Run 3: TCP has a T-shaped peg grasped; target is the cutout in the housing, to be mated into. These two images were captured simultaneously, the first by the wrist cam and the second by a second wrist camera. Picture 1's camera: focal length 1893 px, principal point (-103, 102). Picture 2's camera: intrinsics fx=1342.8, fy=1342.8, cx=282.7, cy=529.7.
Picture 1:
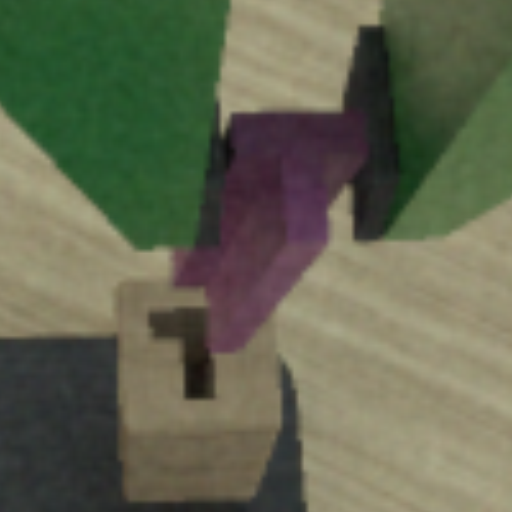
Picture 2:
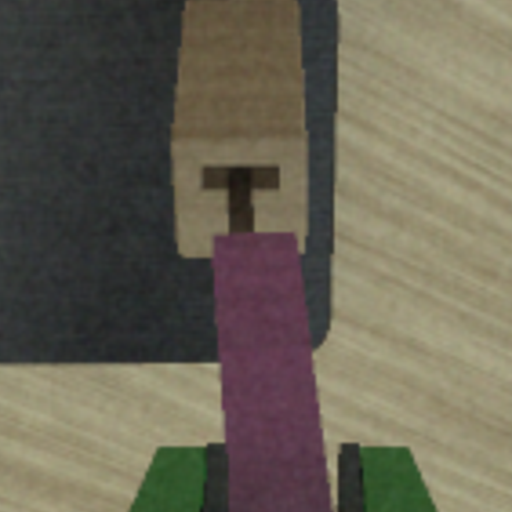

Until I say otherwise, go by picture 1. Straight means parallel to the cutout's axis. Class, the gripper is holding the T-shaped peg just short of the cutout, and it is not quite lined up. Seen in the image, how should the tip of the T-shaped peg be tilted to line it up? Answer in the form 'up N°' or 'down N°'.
down 5°
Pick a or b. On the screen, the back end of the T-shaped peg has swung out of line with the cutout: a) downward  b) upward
a
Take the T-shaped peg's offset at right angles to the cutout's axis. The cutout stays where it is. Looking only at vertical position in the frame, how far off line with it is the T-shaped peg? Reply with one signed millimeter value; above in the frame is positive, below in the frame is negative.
+0.9 mm
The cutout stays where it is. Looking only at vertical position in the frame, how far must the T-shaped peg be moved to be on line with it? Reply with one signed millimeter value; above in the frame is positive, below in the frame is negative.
-0.9 mm
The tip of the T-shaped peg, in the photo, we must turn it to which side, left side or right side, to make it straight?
right
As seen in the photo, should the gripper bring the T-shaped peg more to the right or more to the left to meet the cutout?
It should bring it more to the left.
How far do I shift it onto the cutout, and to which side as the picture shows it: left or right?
1.9 mm to the left
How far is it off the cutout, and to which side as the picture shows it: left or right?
1.9 mm to the right
